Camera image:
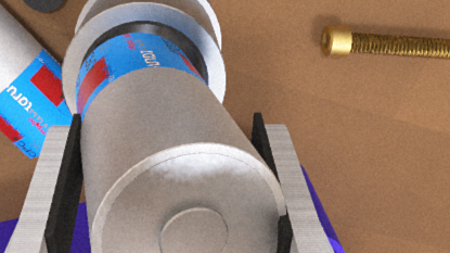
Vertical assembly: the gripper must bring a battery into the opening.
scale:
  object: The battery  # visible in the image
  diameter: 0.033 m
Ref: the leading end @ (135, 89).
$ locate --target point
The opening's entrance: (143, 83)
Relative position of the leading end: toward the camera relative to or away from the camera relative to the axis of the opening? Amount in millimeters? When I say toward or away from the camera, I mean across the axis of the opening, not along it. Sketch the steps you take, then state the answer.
Leading end at (135, 89), opening at (143, 83)
Gap along the axis ≈ 3.3 mm
Pushed straight in, it lands at (136, 85)
Its miss has a component of 2.8 px away from the camera
Scale that way ≈ 3.32 px/mm
Offset = 2.8 / 3.32 = 0.8 mm
Final answer: 0.8 mm away

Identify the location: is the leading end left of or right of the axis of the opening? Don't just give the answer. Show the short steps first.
Leading end at (135, 89), opening at (143, 83)
Gap along the axis ≈ 3.3 mm
Pushed straight in, it lands at (136, 85)
Its miss has a component of 6.9 px left
Scale that way ≈ 3.58 px/mm
Offset = 6.9 / 3.58 = 1.9 mm
Final answer: left

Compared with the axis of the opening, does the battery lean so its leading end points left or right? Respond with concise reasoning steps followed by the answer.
Leading end at (135, 89)
50 mm back along its center line: (177, 195)
If it were straight, that would be at (121, 198)
The difference has a component of 55.5 px right
At about 5.49 px/mm, that's 55.5 / 5.49 = 10.1 mm
Its tail end leans asin(10.1 / 50) = 12° that way, so its leading end points left
Final answer: left

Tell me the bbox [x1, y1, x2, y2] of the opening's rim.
[83, 25, 203, 136]

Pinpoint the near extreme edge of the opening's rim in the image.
(150, 25)

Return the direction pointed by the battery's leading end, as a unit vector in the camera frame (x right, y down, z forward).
[-0.19, -0.31, 0.93]

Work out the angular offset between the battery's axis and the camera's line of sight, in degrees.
24

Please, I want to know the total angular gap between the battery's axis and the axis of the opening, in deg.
12
